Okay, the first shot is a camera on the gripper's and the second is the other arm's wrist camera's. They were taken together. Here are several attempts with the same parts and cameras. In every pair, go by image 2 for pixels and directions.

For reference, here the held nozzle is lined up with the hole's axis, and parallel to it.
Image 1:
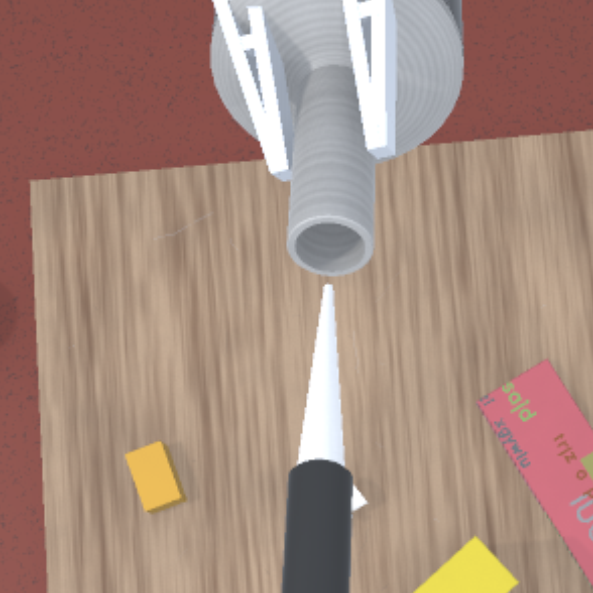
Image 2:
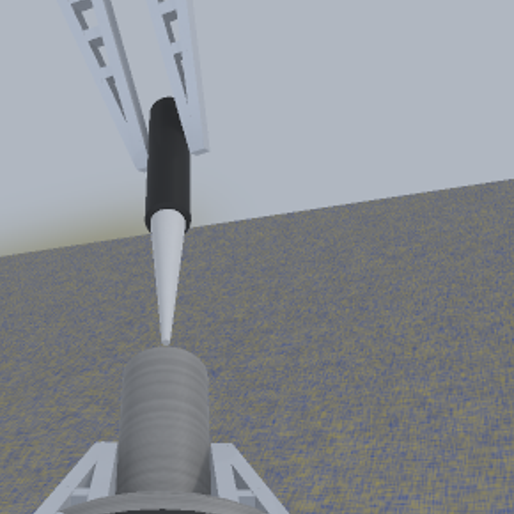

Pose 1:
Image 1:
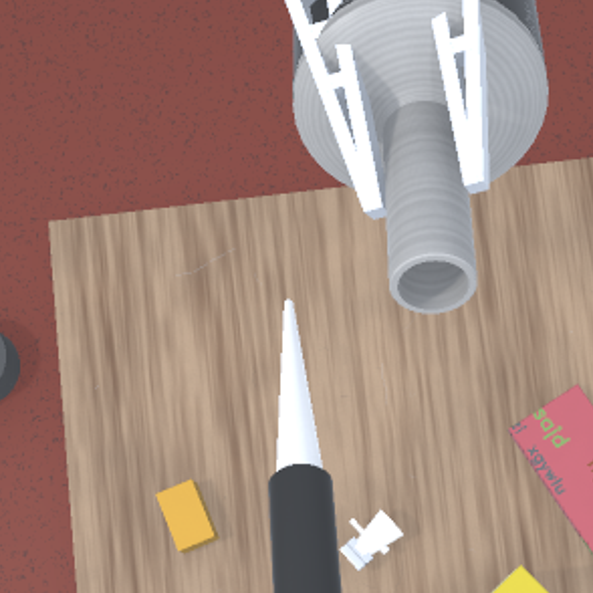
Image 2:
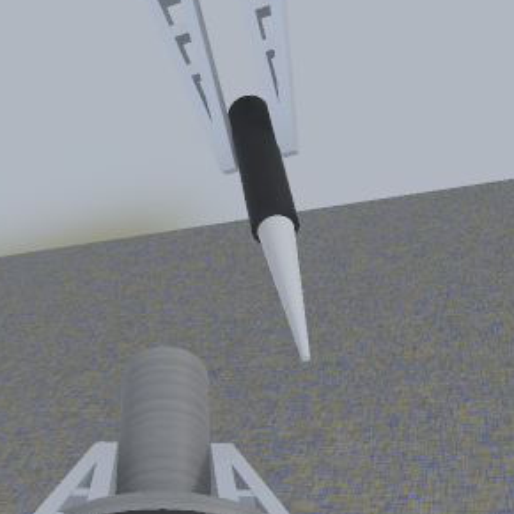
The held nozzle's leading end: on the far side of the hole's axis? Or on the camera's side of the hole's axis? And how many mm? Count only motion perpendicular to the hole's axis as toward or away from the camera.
2.6 mm to the camera's side

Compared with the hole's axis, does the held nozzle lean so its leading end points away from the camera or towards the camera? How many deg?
1.3° away

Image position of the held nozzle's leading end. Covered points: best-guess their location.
(306, 358)

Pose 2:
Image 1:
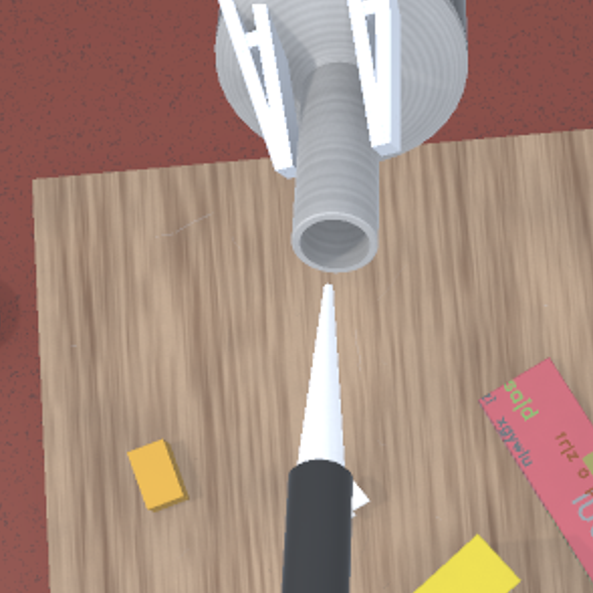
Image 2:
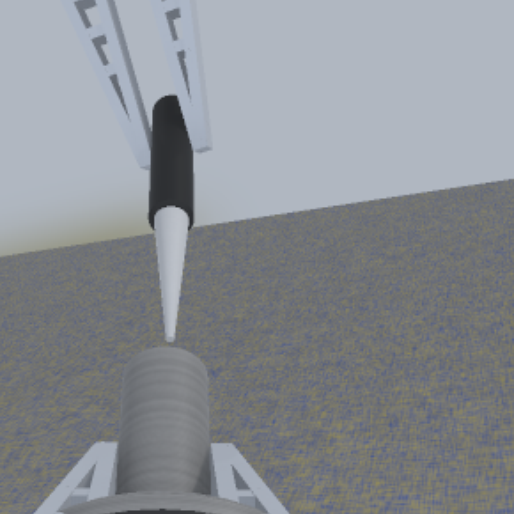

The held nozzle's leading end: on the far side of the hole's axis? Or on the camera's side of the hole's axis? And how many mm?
0.2 mm to the camera's side

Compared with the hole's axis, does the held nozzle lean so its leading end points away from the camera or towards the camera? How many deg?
0.0°

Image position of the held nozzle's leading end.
(170, 339)

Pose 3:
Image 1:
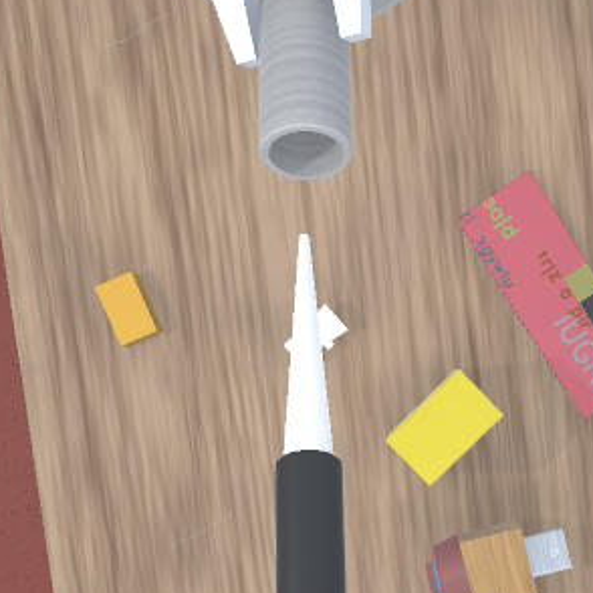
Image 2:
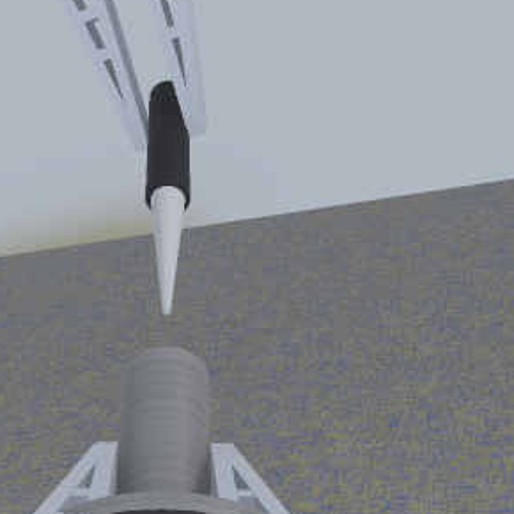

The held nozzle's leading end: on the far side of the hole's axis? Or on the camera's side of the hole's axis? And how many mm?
1.6 mm to the camera's side

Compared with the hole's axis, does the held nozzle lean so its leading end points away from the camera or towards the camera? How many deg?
0.6° towards

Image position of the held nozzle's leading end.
(166, 311)

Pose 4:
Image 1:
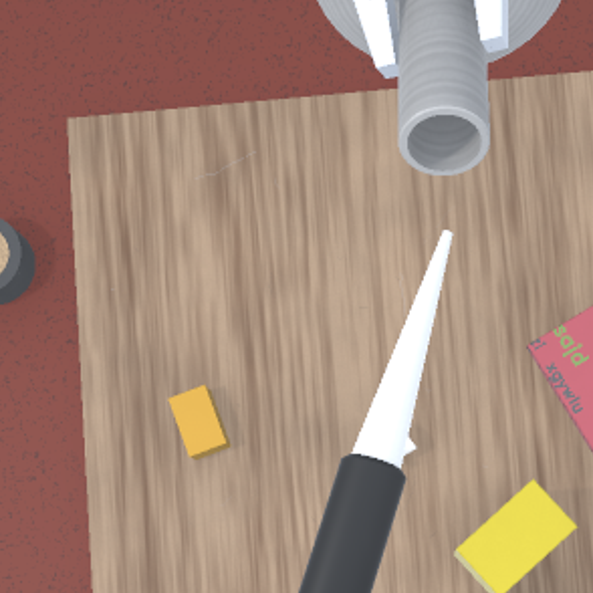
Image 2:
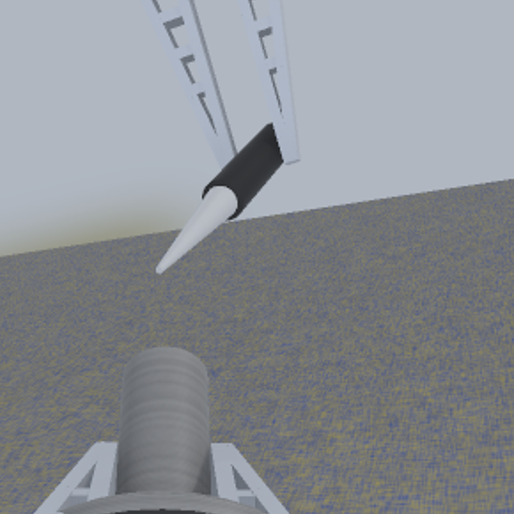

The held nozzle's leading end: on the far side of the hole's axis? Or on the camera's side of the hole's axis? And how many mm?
6.0 mm to the camera's side

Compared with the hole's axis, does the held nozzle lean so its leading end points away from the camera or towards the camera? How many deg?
12.0° towards

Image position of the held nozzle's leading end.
(159, 270)
